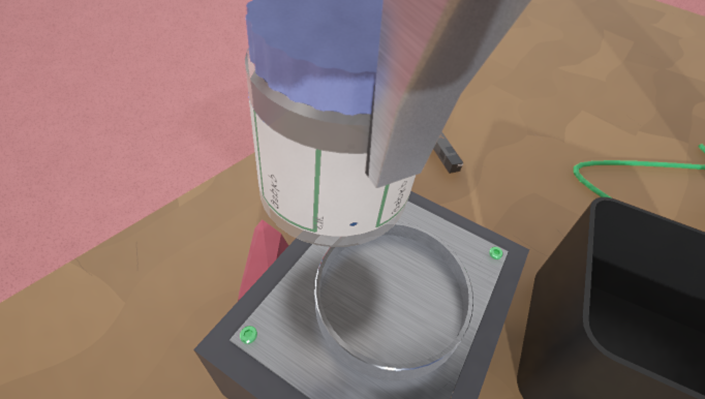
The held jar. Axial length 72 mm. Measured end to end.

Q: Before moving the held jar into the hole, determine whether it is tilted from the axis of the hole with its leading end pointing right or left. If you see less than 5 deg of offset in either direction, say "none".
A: none
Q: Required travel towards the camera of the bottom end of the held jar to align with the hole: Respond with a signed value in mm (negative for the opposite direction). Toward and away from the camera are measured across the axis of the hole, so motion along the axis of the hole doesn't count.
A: 20.5
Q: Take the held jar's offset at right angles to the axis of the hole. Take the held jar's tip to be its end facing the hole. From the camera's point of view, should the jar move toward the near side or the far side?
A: Toward the near side.
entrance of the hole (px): (395, 284)
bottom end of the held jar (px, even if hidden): (335, 187)
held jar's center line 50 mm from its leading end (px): (345, 83)
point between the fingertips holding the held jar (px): (342, 108)
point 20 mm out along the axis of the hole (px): (402, 260)
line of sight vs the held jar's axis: 41 deg
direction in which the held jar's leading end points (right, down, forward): [-0.15, 0.69, 0.71]
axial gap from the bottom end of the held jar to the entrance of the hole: 34.2 mm
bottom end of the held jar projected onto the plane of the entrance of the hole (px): (333, 236)
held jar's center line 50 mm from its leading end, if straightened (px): (339, 82)
